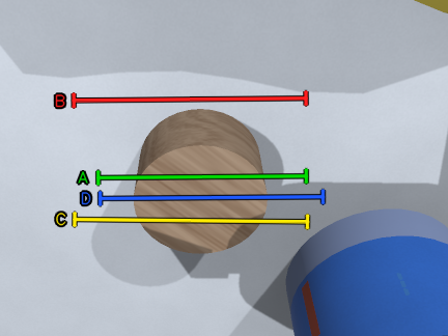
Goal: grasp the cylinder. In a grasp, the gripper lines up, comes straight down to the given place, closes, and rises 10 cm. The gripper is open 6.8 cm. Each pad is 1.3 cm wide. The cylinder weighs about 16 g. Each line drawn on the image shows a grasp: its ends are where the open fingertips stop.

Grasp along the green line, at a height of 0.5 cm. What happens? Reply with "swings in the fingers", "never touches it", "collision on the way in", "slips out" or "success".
success
